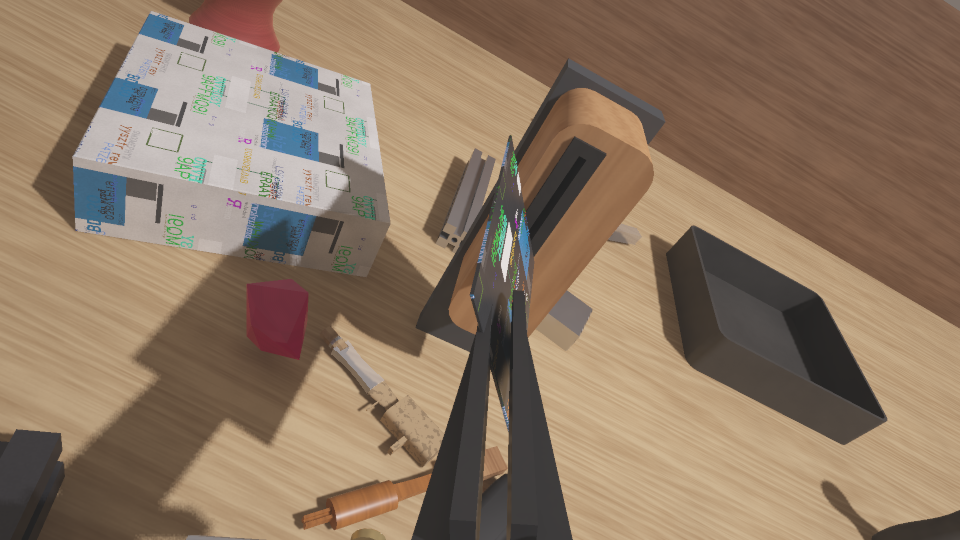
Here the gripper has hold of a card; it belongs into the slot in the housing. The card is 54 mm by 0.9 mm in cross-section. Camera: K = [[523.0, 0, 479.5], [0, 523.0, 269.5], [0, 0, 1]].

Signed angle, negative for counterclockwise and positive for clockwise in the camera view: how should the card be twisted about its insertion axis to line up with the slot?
38°
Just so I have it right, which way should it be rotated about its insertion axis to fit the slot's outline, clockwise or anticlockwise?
Clockwise
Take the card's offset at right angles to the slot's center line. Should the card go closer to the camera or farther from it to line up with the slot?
Farther
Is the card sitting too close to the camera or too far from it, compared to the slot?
Too close
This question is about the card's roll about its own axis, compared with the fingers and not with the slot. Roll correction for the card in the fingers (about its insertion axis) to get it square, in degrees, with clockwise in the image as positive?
12°
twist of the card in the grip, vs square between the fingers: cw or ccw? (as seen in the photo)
ccw
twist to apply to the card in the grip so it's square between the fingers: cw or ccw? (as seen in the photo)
cw
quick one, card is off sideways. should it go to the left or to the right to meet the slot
to the right
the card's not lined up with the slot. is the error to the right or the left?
to the left
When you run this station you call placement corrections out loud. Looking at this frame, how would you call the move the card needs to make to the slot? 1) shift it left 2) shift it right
2
